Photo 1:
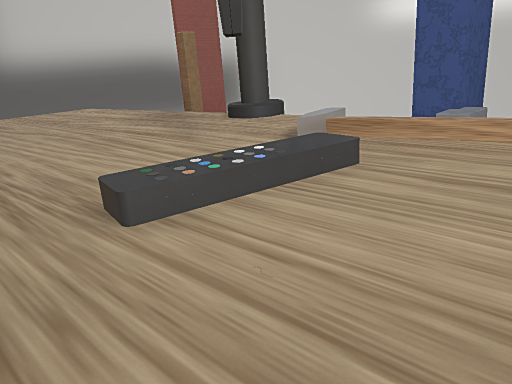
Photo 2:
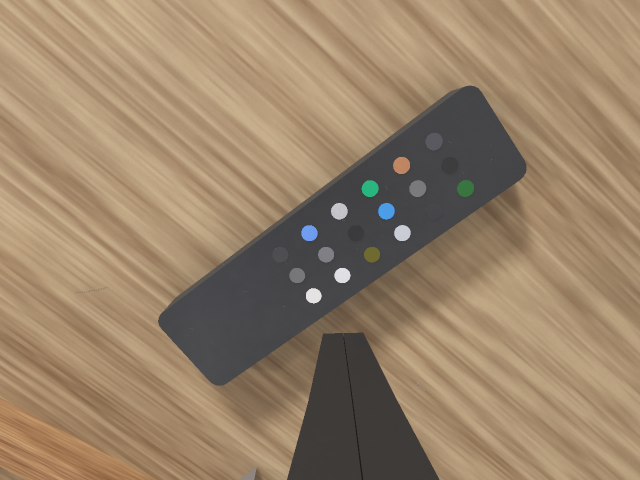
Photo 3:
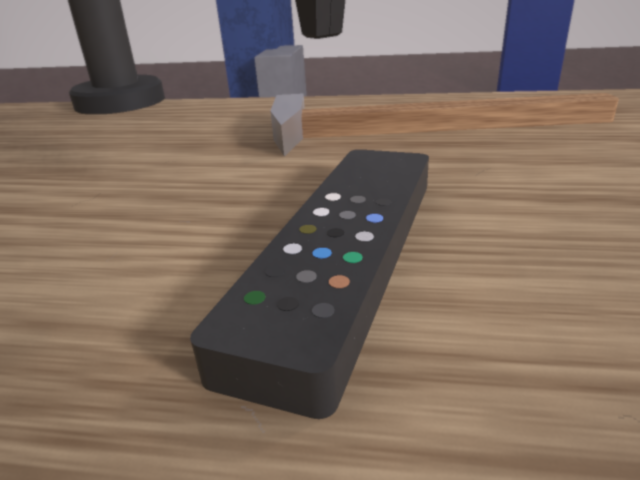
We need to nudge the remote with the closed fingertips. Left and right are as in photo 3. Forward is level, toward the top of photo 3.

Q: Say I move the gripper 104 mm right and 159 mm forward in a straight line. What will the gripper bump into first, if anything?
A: Nothing
